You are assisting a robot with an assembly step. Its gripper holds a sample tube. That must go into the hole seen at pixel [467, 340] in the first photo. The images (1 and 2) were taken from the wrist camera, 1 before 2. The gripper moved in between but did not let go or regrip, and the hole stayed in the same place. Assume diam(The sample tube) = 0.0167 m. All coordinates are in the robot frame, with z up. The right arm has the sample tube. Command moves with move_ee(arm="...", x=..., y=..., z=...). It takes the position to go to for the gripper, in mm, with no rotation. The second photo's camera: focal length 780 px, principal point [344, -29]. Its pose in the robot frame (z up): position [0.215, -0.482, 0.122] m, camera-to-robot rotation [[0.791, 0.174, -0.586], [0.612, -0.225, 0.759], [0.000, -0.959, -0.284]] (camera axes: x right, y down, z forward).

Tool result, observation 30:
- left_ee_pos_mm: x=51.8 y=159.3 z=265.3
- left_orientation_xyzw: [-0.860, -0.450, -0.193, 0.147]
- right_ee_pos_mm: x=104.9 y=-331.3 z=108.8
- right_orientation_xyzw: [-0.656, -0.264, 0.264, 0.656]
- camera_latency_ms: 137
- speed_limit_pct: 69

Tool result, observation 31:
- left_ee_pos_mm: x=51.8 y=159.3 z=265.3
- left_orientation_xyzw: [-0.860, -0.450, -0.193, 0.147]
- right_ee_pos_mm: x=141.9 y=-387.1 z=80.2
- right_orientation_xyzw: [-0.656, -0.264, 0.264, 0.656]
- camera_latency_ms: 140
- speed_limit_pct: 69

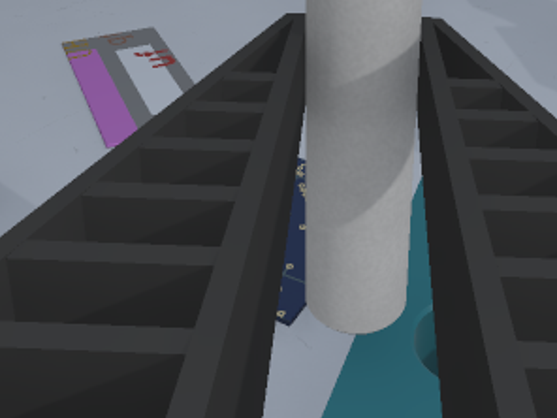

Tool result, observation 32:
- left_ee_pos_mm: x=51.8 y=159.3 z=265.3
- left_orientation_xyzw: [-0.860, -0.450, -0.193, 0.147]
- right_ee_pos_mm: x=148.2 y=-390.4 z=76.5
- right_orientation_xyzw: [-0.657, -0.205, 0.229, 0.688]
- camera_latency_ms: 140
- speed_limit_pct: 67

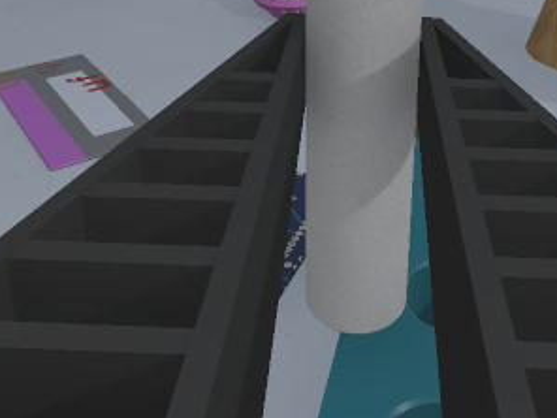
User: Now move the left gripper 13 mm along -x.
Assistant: move_ee(arm="left", x=38.8, y=159.3, z=265.3)

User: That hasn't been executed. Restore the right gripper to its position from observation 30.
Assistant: move_ee(arm="right", x=104.9, y=-331.3, z=108.8)
